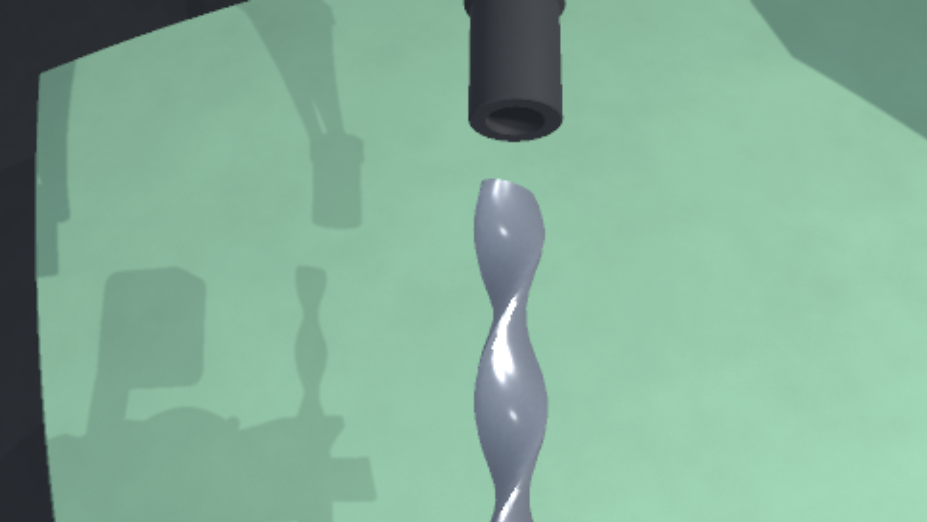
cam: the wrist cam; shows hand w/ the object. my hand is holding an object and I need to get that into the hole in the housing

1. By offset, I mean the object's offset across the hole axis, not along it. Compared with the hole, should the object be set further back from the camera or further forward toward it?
Further back
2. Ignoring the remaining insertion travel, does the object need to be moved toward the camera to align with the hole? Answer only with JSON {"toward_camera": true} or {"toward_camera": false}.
{"toward_camera": false}
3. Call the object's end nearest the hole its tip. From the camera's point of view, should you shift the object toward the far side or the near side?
The far side
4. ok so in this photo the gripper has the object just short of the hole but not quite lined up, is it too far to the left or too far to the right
too far to the left
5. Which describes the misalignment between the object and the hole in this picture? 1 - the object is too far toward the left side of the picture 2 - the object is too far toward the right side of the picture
1
